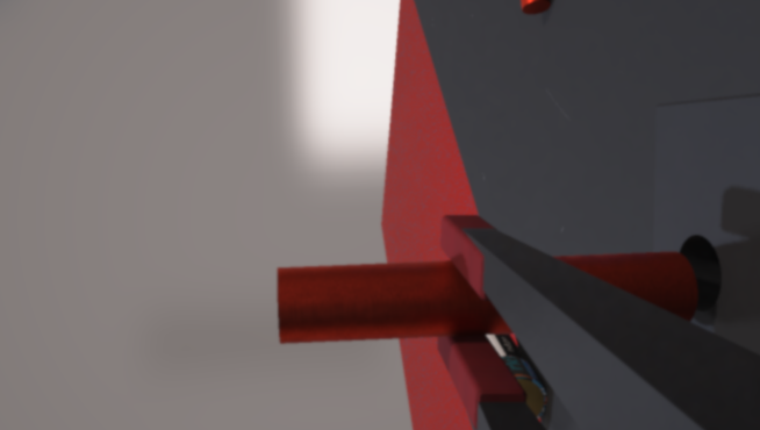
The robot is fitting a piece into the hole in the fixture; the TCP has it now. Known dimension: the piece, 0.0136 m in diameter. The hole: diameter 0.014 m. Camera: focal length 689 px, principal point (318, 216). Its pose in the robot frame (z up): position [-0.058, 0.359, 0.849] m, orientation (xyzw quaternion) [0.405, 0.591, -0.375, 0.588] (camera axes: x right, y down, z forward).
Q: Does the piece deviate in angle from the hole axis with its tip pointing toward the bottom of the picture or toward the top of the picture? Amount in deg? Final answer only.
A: 0°

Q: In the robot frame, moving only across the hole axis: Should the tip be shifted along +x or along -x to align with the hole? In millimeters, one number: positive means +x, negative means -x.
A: -2.7

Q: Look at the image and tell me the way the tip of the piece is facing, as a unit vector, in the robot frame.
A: [-0.01, 0.00, -1.00]

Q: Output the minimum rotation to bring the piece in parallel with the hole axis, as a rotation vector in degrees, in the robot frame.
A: [0, 0, 0]

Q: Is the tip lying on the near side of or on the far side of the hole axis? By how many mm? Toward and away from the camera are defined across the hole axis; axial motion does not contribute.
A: Far side, 0.6 mm

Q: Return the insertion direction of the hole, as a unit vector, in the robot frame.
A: [0.00, 0.00, -1.00]
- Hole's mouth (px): (698, 272)
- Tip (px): (676, 288)
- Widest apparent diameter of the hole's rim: 77 px
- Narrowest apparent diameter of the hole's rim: 44 px
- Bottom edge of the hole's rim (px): (702, 311)
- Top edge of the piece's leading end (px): (672, 251)
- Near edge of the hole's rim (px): (721, 271)
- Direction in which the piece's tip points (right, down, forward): [1.00, -0.04, 0.03]
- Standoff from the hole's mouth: 4.0 mm
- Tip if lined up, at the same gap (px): (676, 273)
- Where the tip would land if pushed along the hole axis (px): (697, 287)
